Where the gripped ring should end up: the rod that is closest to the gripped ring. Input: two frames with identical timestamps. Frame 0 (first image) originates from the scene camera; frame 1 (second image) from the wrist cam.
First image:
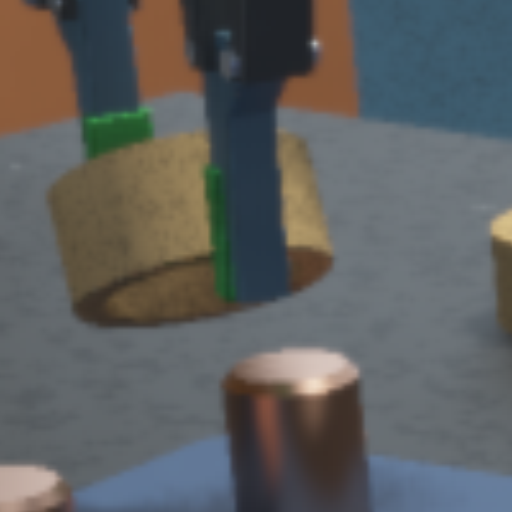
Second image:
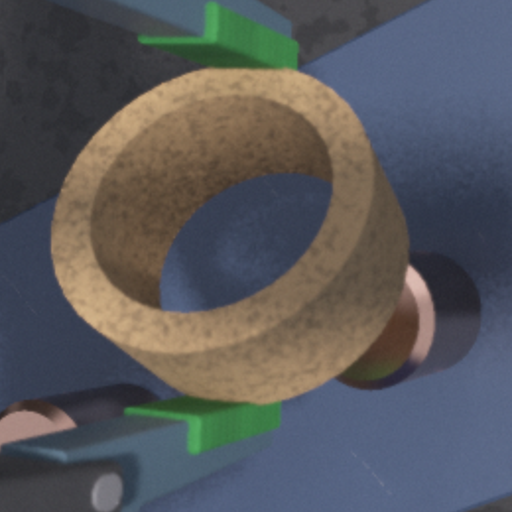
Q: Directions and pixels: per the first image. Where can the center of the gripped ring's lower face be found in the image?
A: [204, 288]
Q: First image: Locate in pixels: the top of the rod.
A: [288, 366]
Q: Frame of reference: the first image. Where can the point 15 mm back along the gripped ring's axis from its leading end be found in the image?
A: [186, 208]
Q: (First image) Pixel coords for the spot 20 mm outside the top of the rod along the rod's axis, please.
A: [277, 257]
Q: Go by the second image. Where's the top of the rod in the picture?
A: [362, 320]
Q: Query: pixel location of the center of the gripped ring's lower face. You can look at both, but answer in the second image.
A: [266, 267]
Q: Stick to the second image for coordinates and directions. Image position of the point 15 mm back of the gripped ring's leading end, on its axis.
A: [229, 220]
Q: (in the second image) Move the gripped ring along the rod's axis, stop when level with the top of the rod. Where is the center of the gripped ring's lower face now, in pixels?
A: [308, 267]
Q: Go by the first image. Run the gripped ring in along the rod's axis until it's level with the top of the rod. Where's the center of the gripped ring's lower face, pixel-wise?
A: [213, 367]
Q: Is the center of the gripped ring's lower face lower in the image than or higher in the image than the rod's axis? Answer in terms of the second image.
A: Higher
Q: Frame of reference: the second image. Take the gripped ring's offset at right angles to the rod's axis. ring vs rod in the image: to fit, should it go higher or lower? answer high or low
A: low
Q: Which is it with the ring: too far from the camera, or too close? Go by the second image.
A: Too far from the camera, 10.0 mm.
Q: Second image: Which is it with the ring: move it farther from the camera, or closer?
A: Move it closer to the camera, 10.0 mm.
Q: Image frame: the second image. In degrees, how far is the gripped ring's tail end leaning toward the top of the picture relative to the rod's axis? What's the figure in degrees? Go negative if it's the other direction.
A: 27
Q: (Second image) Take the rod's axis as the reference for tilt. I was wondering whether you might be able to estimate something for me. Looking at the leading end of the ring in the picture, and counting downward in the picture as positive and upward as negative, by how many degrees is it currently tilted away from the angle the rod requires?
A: +27°
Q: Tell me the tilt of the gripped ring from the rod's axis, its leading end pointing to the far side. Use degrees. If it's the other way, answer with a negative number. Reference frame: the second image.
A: 8
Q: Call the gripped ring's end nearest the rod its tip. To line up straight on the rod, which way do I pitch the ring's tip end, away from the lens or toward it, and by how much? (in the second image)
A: Toward the lens, 8°
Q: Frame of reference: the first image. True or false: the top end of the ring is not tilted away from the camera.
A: False
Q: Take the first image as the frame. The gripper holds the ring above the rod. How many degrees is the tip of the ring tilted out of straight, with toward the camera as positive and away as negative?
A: +27°
